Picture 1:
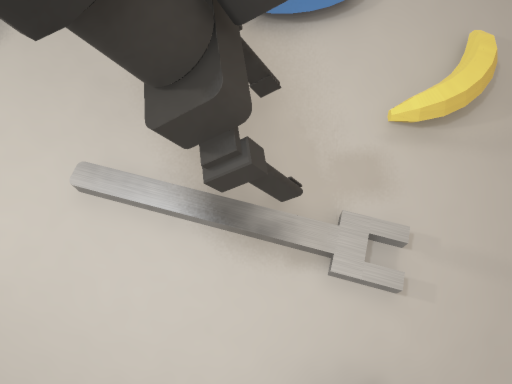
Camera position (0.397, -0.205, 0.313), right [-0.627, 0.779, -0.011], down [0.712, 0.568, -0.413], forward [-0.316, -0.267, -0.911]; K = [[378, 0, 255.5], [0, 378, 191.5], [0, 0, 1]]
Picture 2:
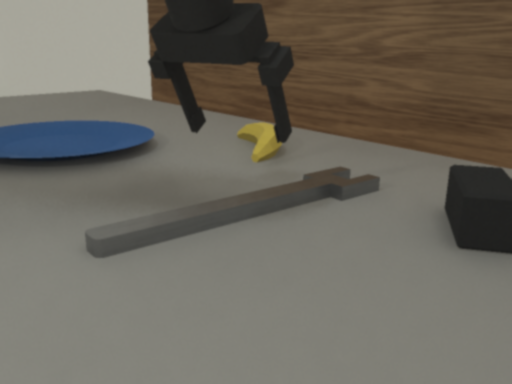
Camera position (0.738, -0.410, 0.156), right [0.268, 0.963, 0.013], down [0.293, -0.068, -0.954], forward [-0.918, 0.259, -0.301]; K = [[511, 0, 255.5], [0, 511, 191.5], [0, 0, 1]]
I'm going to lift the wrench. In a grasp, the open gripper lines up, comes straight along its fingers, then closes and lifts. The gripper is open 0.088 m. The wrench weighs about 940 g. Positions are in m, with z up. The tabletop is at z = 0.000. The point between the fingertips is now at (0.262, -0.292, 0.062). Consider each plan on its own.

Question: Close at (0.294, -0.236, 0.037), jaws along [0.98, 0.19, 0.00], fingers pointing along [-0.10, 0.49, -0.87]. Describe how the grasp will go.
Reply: The fingers miss it, and close on air.

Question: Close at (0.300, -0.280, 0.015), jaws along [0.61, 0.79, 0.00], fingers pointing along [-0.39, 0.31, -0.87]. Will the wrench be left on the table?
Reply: Yes

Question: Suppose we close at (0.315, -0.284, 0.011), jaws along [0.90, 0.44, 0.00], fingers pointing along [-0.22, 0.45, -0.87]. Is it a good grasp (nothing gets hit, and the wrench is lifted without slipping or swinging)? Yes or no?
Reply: Yes

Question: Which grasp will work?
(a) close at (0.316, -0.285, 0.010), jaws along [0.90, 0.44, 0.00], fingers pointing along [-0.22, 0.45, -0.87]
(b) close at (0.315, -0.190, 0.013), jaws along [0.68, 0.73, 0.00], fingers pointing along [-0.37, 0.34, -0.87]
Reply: (a)

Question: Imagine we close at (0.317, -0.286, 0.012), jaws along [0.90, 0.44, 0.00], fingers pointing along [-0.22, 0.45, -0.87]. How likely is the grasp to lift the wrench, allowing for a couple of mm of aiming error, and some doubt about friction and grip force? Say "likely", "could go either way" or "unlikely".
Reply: likely

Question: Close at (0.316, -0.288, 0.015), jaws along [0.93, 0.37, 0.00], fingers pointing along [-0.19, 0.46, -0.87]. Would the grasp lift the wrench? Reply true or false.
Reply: true
